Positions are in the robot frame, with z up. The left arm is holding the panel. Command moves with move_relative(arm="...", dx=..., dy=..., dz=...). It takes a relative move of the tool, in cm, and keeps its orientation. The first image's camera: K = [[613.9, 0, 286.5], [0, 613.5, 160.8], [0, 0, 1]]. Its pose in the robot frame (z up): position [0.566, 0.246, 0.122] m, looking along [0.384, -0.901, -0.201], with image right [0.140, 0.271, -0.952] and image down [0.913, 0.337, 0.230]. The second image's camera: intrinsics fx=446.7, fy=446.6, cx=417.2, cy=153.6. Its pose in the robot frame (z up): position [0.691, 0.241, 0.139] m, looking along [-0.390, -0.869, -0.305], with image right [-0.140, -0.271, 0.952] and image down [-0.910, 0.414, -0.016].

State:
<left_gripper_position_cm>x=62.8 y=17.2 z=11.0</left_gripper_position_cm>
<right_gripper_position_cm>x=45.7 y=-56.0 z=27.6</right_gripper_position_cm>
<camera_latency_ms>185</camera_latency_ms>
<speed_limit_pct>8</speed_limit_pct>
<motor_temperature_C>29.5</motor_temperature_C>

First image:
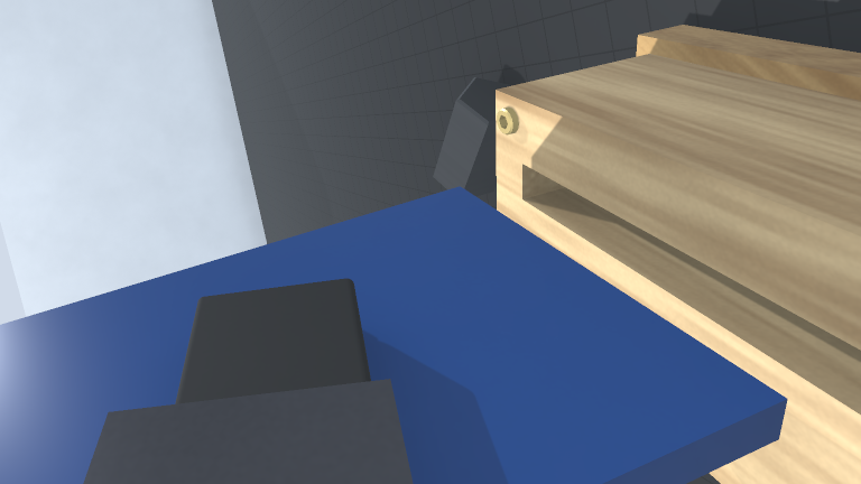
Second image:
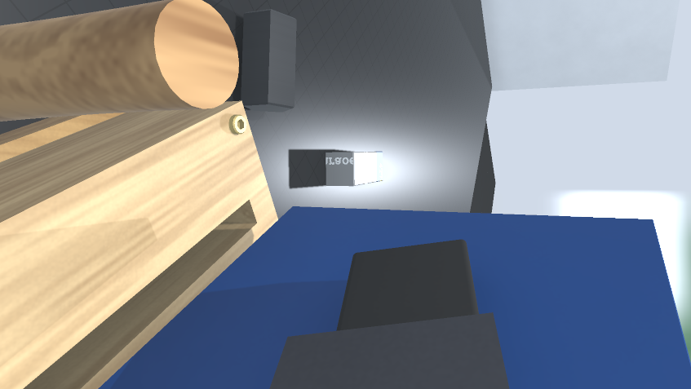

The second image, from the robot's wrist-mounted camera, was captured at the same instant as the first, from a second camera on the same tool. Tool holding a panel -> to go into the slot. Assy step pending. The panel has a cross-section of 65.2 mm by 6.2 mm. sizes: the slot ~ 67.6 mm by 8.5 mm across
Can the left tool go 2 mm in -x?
move_relative(arm="left", dx=-0.2, dy=0.0, dz=0.0)
